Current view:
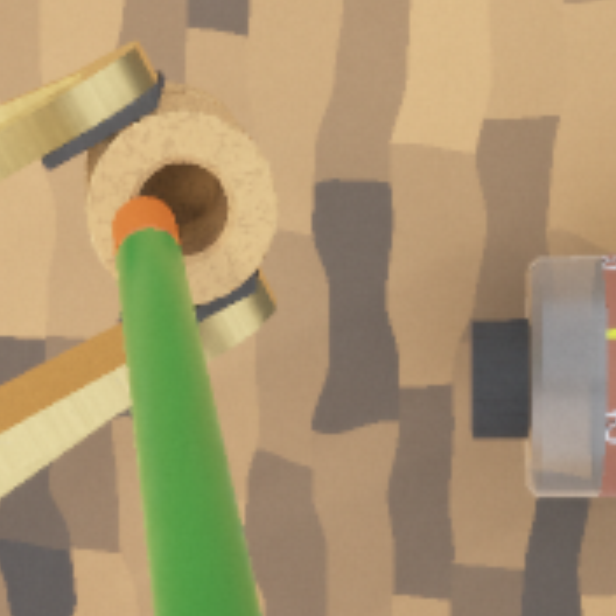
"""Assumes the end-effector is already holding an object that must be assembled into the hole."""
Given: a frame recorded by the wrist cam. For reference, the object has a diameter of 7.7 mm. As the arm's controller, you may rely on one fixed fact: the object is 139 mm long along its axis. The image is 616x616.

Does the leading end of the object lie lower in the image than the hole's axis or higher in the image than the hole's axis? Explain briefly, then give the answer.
Leading end at (143, 226), hole at (182, 210)
Gap along the axis ≈ 0.5 mm
Pushed straight in, it lands at (143, 225)
Its miss has a component of 14.3 px down in the image
Scale that way ≈ 8.43 px/mm
Offset = 14.3 / 8.43 = 1.7 mm
Final answer: lower
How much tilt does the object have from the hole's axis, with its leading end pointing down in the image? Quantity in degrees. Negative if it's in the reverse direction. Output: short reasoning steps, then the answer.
Leading end at (143, 226)
50 mm back along its center line: (168, 377)
If it were straight, that would be at (160, 313)
The difference has a component of 64.6 px down in the image
At about 10.43 px/mm, that's 64.6 / 10.43 = 6.2 mm
Its back end leans asin(6.2 / 50) = 7° that way, so its leading end points up in the image
Final answer: -7
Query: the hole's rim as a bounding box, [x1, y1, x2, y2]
[136, 163, 228, 257]
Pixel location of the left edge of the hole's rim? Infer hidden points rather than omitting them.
(135, 211)
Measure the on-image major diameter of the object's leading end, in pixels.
47 px
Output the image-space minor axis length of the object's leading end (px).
46 px
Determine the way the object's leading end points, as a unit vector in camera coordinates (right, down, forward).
[-0.05, -0.49, 0.87]
